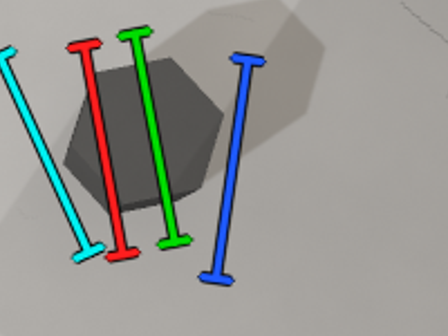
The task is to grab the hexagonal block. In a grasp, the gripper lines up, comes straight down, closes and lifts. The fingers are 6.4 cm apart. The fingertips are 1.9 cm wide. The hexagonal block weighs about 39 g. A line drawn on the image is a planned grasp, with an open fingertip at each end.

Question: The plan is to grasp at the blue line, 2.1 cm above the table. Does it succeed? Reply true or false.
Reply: false
